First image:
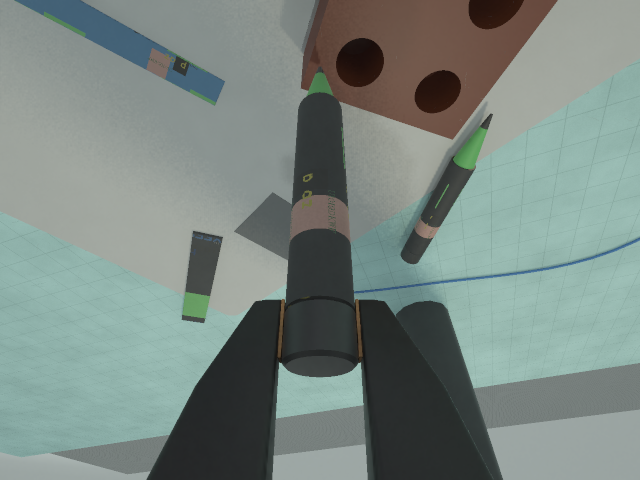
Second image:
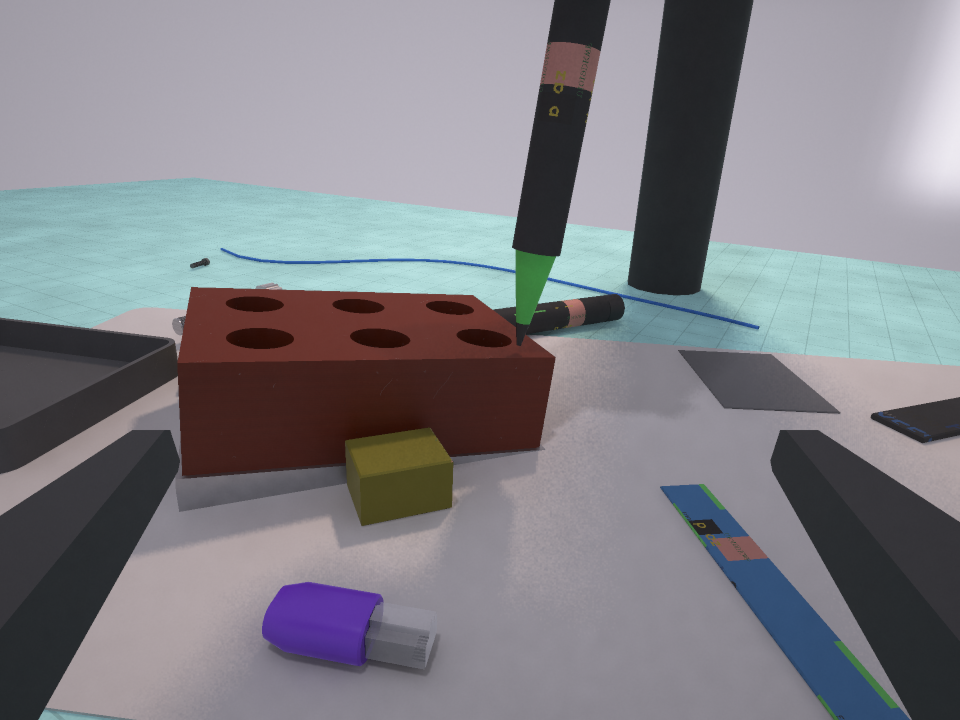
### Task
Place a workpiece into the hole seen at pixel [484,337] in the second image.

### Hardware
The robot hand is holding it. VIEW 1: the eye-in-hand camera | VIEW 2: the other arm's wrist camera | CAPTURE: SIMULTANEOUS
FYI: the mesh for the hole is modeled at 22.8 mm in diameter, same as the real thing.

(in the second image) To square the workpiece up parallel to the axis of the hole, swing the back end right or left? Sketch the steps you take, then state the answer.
Leading end at [518, 345]
50 mm back along its center line: [542, 213]
If it were straight, that would be at [539, 213]
The difference has a component of 3.7 px right
At about 2.79 px/mm, that's 3.7 / 2.79 = 1.3 mm
Its back end leans asin(1.3 / 50) = 1° that way, so its leading end points left
Final answer: Left
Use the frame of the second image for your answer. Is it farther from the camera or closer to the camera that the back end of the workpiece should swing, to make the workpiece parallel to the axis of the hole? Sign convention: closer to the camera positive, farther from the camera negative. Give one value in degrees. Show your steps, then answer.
If it were straight, the workpiece would be seen about 72° from end-on
It's seen about 74° from end-on
Its back end leans 74 - 72 = 2° farther from the camera, so its leading end points closer to the camera
Final answer: 2
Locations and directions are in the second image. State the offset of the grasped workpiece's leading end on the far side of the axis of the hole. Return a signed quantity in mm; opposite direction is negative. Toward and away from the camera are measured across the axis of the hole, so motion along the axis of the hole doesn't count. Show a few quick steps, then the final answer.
The second image: leading end at [518, 345], hole at [484, 337]
The first image: leading end at [319, 68], hole at [359, 63]
Let g be the gap along the axis, d the offset away from the second image's camera, and s the offset to the right in the second image
s ≈ 14.0 mm
In the second image it looks -1.0 mm out along the axis: 0.95 g + 0.3 d - 0.01 s = -1.0
In the first image it looks -2.3 mm out along the axis: 0.41 g + 0.78 d + 0.47 s = -2.3
Solving: g = 3.2 mm, d = -13.1 mm
Final answer: -13.1
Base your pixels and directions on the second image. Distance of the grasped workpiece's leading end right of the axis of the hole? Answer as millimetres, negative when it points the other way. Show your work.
Leading end at [518, 345], hole at [484, 337]
Gap along the axis ≈ 3.2 mm
Pushed straight in, it lands at [517, 352]
Its miss has a component of 35.1 px right
Scale that way ≈ 2.52 px/mm
Offset = 35.1 / 2.52 = 13.9 mm
Final answer: 13.9
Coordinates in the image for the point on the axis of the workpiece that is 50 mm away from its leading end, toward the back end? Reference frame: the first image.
[319, 133]
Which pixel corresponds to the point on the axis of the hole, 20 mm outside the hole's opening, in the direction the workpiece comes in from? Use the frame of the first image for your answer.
[363, 84]
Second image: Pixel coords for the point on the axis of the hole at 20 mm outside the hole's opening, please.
[490, 290]
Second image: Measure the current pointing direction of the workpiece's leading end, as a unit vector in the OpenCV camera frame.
[-0.15, 0.94, 0.30]
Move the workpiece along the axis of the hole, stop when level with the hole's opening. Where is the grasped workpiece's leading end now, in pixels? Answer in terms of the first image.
[320, 65]
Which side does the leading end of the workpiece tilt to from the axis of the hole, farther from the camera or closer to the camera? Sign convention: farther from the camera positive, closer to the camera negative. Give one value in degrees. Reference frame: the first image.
-2
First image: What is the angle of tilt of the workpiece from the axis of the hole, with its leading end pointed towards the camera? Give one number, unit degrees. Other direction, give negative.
2
